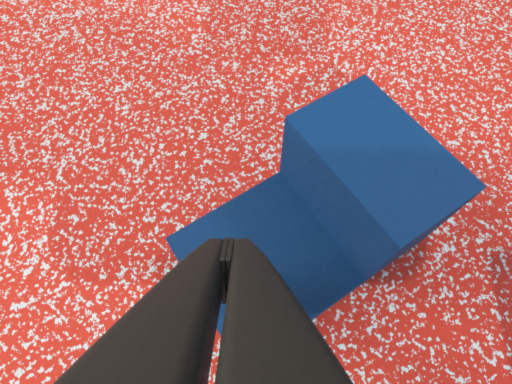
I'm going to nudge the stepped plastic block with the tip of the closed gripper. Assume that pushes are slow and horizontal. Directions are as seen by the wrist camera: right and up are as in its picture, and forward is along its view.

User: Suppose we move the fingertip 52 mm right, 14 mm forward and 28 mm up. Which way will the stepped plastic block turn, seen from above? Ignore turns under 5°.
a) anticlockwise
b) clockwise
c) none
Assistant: c
